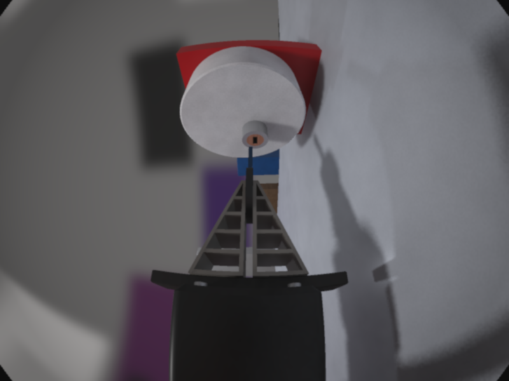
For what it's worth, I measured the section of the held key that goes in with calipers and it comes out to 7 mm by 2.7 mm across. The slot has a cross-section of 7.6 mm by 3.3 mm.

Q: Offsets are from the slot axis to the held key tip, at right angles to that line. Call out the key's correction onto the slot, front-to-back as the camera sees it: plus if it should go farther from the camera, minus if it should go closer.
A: +3.2 mm
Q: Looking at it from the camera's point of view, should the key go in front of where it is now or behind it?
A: behind
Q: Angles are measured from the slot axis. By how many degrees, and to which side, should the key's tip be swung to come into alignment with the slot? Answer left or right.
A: 2 degrees, left
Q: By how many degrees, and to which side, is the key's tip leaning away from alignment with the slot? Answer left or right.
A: 2 degrees, right
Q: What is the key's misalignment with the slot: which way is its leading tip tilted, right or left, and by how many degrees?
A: Right, 2 degrees
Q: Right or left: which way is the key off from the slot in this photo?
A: It's off to the left.
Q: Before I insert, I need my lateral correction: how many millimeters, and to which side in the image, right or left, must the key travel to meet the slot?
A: 3.4 mm, right
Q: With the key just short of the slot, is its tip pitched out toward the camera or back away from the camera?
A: Back away from the camera
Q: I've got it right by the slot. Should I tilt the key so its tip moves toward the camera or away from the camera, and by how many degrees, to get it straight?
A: Tip toward the camera, 10°
